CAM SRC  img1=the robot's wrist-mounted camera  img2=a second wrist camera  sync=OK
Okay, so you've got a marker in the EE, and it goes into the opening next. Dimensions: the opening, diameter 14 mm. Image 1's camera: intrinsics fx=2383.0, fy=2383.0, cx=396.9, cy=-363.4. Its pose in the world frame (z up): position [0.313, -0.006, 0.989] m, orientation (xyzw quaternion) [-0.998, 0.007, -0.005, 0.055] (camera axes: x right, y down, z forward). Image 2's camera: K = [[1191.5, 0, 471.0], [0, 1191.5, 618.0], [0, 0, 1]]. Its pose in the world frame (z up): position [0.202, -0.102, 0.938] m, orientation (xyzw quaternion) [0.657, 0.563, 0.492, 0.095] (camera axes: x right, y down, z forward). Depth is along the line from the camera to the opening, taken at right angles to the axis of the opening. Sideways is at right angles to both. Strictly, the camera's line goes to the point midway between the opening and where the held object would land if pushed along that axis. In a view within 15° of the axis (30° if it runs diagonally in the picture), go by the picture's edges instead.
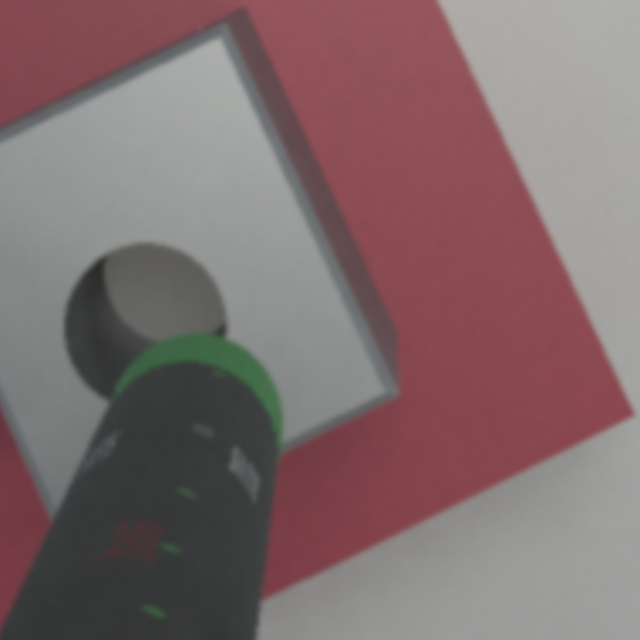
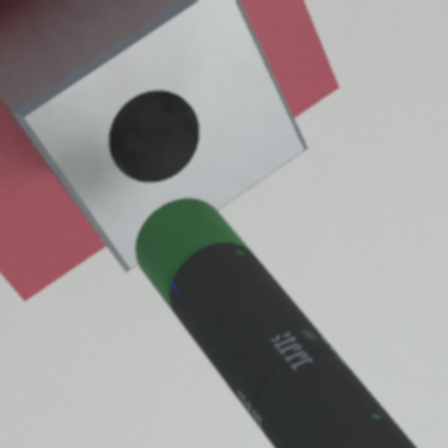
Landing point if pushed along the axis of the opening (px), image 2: (130, 179)
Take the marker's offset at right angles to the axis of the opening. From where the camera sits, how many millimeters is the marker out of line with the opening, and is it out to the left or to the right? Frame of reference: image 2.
7 mm, to the left
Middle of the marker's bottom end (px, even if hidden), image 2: (178, 239)
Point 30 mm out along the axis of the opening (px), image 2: (247, 245)
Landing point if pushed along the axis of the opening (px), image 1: (211, 377)
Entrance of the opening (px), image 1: (145, 326)
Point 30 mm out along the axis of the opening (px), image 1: (105, 399)
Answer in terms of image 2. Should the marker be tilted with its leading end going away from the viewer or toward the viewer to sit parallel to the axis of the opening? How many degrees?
Away, 1°
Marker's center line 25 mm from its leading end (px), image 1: (173, 498)
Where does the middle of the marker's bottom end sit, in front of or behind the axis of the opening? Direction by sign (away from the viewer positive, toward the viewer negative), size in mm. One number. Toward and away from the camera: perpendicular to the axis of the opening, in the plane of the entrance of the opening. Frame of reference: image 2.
3
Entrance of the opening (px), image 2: (155, 137)
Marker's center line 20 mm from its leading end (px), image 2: (242, 319)
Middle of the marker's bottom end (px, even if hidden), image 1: (196, 419)
